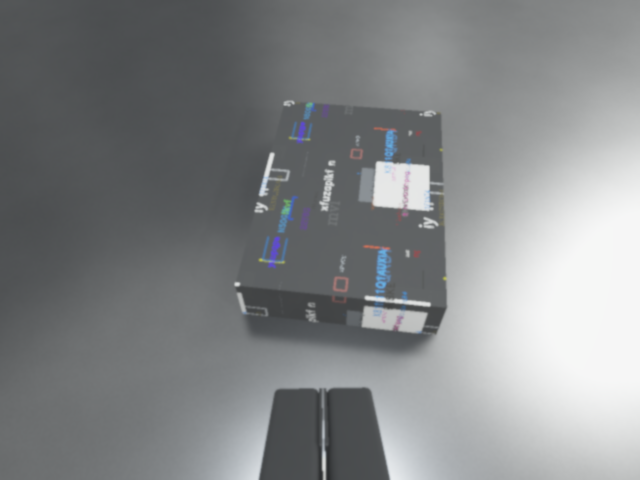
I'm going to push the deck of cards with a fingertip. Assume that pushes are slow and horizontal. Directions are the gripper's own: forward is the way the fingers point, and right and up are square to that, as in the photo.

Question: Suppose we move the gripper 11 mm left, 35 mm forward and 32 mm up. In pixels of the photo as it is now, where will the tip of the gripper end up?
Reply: (284, 266)

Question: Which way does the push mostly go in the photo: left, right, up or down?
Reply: up

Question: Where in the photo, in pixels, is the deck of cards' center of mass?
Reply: (351, 203)

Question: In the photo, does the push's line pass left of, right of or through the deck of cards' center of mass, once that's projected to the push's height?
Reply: Left of it

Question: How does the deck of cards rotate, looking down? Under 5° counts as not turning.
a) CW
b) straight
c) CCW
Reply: a

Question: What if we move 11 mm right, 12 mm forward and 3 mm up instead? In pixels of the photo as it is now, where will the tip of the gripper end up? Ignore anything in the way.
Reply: (361, 388)
